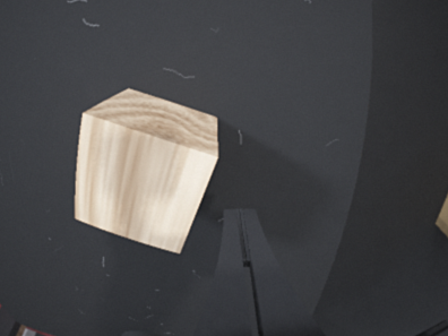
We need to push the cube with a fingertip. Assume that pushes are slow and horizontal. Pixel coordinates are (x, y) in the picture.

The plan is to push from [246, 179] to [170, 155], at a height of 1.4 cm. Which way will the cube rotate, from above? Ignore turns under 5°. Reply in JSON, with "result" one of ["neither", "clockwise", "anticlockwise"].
{"result": "neither"}
